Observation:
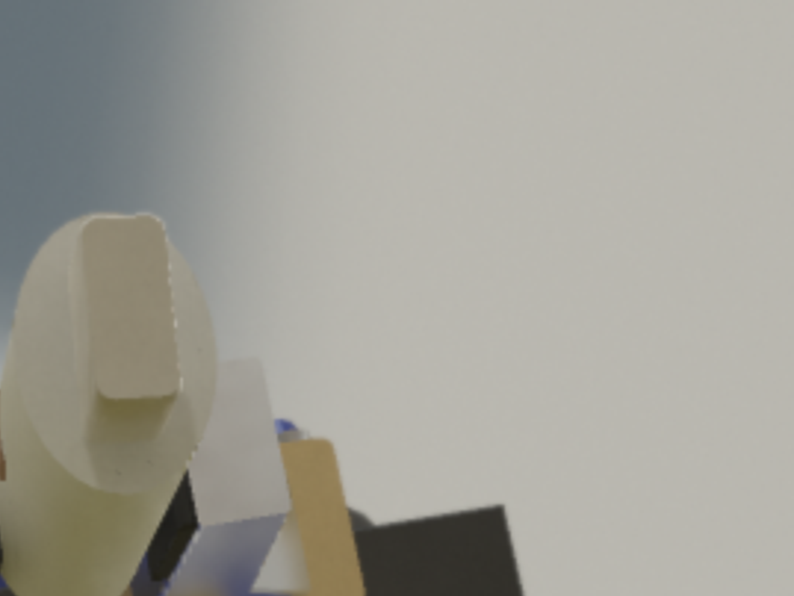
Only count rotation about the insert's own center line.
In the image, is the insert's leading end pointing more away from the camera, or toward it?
toward
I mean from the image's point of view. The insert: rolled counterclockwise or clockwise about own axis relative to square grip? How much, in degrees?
clockwise, 5°
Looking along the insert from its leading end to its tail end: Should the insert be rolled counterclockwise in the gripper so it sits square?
yes
